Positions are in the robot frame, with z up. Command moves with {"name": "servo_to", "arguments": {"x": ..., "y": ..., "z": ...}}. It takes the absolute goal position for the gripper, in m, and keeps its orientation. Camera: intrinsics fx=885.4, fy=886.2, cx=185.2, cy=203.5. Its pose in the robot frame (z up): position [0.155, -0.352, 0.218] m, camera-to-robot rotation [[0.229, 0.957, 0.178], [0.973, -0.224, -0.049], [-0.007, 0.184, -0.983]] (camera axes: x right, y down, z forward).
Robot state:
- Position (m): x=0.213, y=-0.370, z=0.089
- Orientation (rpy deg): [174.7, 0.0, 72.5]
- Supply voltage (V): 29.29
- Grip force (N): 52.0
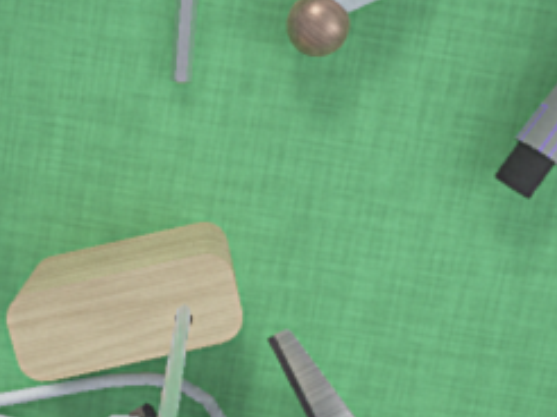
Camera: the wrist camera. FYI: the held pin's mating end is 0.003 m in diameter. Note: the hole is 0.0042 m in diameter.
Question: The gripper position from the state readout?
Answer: x=0.213, y=-0.370, z=0.089
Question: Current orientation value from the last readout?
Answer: [174.7, 0.0, 72.5]
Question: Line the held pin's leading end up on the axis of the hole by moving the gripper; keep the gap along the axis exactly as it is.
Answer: {"name": "servo_to", "arguments": {"x": 0.219, "y": -0.372, "z": 0.089}}
